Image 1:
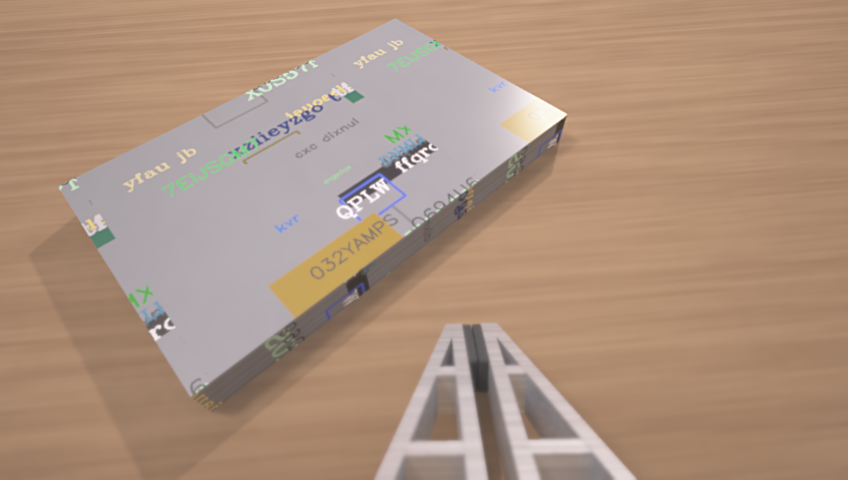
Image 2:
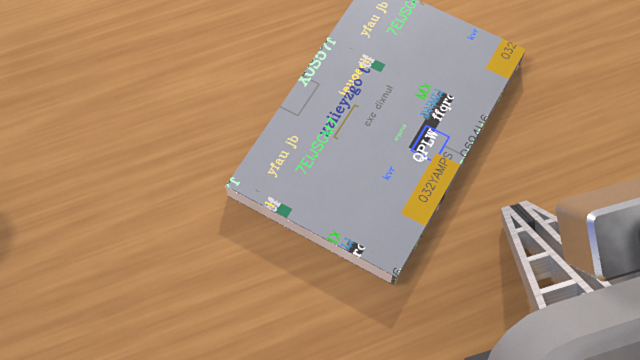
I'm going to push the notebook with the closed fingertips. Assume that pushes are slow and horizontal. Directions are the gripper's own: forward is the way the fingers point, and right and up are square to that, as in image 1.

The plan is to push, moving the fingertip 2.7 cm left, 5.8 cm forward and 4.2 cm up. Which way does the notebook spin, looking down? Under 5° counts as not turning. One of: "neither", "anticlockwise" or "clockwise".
anticlockwise

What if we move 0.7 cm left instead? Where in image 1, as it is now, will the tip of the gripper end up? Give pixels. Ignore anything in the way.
(442, 338)
